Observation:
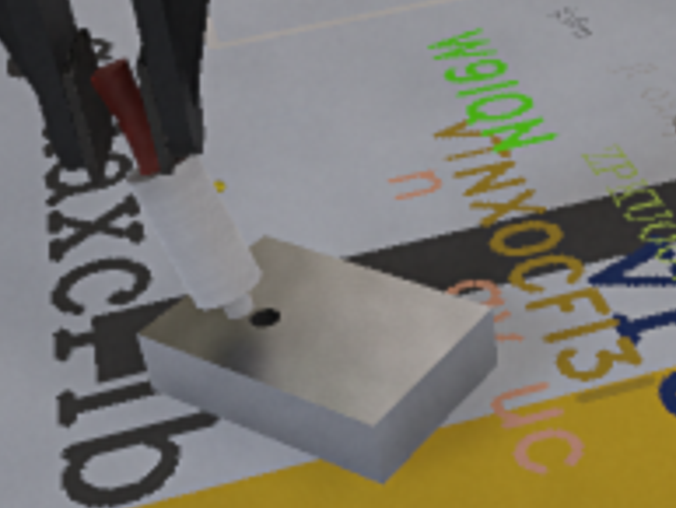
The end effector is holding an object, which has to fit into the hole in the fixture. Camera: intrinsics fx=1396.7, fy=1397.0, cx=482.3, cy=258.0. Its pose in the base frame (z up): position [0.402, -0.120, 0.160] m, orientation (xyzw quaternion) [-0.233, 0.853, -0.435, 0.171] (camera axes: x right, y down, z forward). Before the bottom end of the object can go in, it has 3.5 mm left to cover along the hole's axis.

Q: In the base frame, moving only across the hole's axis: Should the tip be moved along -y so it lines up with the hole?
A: Yes
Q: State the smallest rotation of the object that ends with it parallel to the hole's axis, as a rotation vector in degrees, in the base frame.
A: [3, -19, 0]
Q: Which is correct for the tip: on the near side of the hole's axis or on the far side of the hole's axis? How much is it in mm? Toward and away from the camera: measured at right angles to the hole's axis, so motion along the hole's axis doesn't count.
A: Near side, 1 mm
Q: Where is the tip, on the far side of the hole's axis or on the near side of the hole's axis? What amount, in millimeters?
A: Near side, 1 mm
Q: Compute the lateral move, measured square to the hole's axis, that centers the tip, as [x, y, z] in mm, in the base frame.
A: [-1.4, -3.8, 0.0]
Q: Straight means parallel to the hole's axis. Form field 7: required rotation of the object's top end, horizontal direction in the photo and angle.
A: Right, 15°
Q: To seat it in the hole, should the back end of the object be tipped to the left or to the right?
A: right
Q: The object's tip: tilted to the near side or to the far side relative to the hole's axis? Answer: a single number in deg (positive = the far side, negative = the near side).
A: -13
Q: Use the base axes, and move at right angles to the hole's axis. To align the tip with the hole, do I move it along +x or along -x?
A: -x
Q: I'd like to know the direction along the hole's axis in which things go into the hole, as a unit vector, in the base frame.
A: [0.00, 0.00, -1.00]
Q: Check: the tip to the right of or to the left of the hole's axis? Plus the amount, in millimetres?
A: Left, 4 mm
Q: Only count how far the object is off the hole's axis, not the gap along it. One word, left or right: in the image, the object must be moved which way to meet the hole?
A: right
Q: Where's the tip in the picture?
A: (241, 311)
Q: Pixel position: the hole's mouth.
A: (265, 318)
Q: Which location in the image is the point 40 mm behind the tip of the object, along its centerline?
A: (132, 114)
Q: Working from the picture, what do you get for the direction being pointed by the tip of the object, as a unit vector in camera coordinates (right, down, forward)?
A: [0.38, 0.83, 0.40]
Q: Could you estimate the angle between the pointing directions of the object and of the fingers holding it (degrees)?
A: 19°
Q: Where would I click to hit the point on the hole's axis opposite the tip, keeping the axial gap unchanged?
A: (261, 302)
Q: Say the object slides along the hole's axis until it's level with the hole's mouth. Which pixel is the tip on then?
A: (245, 327)
